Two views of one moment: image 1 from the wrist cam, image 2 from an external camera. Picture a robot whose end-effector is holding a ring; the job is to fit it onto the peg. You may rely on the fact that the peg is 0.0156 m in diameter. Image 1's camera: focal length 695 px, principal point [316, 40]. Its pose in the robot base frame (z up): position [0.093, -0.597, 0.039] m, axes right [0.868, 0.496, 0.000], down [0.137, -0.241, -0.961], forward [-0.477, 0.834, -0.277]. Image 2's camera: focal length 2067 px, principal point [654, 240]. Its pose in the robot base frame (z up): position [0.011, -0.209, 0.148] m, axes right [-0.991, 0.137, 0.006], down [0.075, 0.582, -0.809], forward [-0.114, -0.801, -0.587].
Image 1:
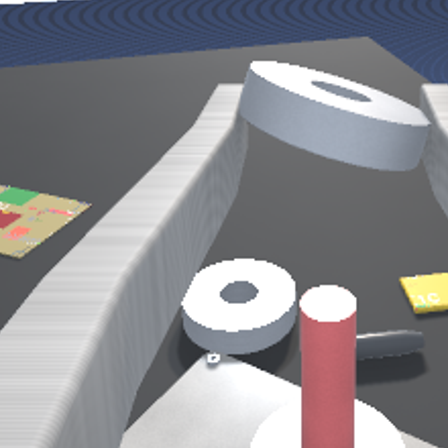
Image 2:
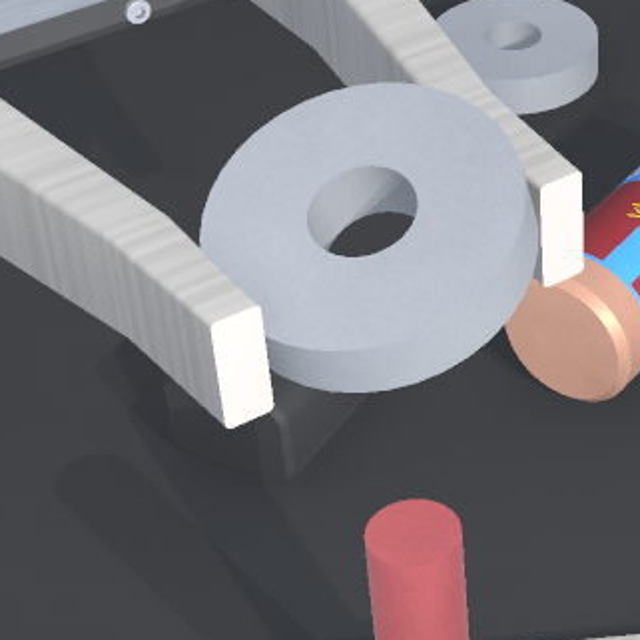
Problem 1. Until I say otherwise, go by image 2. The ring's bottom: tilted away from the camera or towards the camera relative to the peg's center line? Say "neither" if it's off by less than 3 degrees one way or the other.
Away
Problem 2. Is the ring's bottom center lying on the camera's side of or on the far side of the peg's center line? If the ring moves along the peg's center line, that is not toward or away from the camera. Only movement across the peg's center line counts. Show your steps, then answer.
Image 2: bottom at [380, 255], peg at [413, 532]
Image 1: bottom at [327, 133], peg at [328, 302]
Let g be the gap along the axis, d the offset away from image 2's camera, and s the offset to the right in image 2
s ≈ -1.3 mm
In image 2 it looks 40.5 mm out along the axis: 0.72 g + 0.69 d = 40.5
In image 1 it looks 39.8 mm out along the axis: 0.8 g - 0.53 d + 0.28 s = 39.8
Solving: g = 52.7 mm, d = 3.7 mm
Answer: Far side
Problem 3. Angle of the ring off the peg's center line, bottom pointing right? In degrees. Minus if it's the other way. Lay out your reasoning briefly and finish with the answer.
Bottom at [380, 255]
10 mm back along its center line: [364, 215]
If it were straight, that would be at [375, 199]
The difference has a component of 12.2 px left
At about 7.04 px/mm, that's 12.2 / 7.04 = 1.7 mm
Its top leans asin(1.7 / 10) = 10° that way, so its bottom points right
Answer: +10
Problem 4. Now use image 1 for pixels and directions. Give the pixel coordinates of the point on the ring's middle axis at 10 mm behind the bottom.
[339, 95]
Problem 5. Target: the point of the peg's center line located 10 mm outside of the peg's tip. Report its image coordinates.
[328, 271]
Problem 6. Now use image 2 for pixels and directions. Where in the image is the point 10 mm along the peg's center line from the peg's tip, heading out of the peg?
[409, 486]
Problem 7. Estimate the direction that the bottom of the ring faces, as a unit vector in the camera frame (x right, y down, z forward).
[0.12, 0.58, 0.81]
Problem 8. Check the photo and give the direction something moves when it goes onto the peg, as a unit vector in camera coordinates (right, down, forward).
[-0.01, 0.81, 0.59]
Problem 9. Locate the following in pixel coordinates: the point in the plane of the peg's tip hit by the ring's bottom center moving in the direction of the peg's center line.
[403, 517]
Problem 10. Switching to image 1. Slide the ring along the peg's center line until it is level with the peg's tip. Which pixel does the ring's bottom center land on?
[326, 312]
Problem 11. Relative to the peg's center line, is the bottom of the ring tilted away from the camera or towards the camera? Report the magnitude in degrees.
Towards, 11 degrees
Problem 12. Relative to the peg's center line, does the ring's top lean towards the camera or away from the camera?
Away
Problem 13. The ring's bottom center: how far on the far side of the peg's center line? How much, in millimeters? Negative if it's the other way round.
-3.8
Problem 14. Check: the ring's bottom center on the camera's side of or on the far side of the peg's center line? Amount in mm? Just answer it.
Camera's side, 3.8 mm
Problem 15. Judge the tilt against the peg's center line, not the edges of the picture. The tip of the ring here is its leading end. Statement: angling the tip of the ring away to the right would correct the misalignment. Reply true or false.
true
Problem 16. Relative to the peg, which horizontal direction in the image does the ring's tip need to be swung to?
Right
